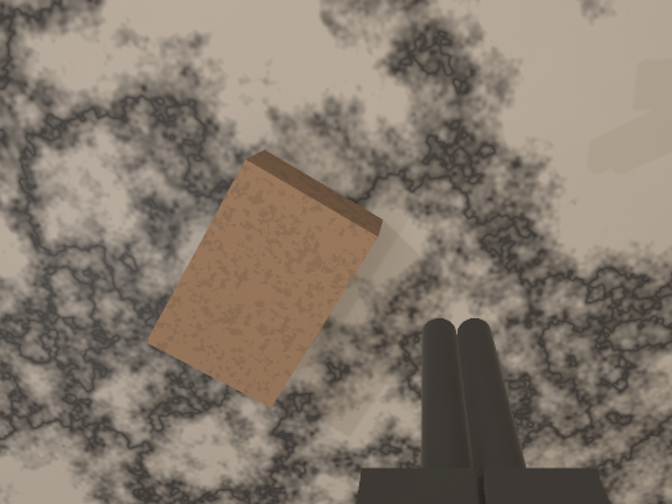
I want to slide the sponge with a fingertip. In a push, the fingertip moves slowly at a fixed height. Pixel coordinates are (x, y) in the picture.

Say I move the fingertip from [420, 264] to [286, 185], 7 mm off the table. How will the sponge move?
It slides, and turns counterclockwise by about 40° (seen from above).
